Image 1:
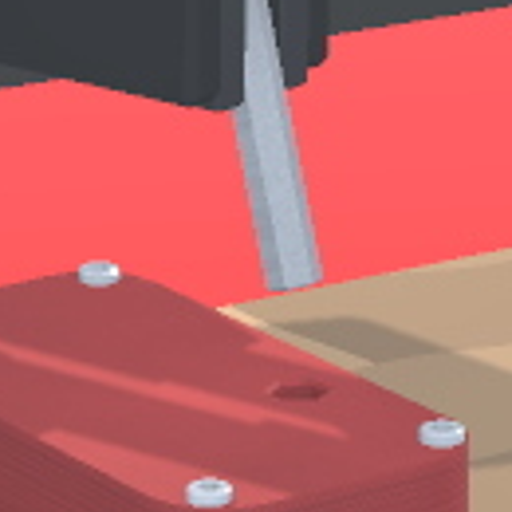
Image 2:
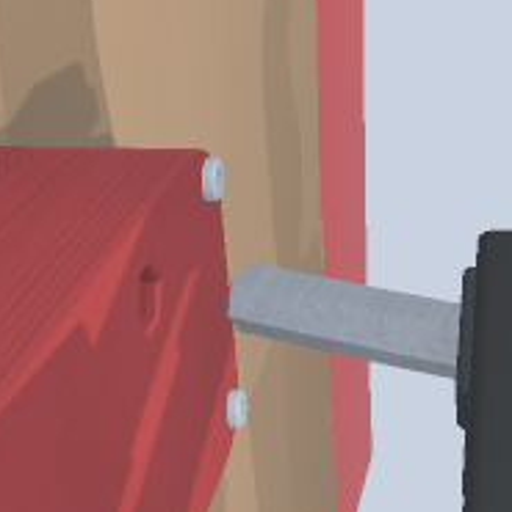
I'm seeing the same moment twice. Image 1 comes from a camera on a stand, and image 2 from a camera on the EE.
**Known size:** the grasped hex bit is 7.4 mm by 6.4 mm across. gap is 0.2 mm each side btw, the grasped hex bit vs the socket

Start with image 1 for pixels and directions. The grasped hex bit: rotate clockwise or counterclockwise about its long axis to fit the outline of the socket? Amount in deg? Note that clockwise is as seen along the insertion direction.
Hard to tell from this view: somewhere between 14.0 deg clockwise and 15.0 deg counterclockwise. I'd look again from closer, or from another side.
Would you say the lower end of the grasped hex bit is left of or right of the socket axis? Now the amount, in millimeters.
0.2 mm left
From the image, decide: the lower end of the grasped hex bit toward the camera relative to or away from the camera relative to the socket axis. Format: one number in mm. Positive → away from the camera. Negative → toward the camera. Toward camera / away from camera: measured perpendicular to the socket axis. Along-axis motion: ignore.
+6.0
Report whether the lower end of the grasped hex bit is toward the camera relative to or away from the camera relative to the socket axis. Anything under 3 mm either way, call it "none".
away
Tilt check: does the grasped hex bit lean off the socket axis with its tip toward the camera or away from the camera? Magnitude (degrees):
13.3 deg toward
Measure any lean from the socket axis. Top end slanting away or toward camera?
away
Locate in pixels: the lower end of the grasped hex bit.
[295, 286]
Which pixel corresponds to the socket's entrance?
[297, 389]
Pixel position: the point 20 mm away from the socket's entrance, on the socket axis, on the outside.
[296, 243]
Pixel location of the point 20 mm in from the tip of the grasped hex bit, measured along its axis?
[265, 136]
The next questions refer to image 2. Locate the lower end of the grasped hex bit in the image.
[241, 296]
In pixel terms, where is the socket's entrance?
[150, 297]
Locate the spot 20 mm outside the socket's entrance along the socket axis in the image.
[325, 304]
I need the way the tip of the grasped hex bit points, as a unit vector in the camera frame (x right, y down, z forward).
[-0.96, -0.15, 0.25]
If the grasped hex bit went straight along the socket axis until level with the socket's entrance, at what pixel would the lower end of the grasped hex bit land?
[133, 291]
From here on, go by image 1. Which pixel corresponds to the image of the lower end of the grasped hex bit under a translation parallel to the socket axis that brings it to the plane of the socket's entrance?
[296, 374]
